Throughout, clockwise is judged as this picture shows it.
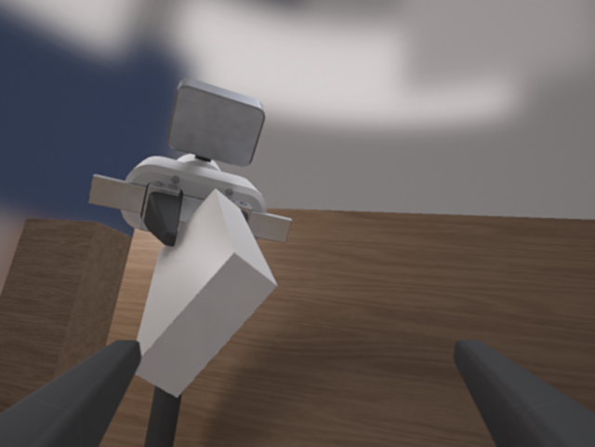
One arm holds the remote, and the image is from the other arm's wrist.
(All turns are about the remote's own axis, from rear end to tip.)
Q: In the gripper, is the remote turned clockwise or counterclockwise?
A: clockwise

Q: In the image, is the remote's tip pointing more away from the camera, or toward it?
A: toward
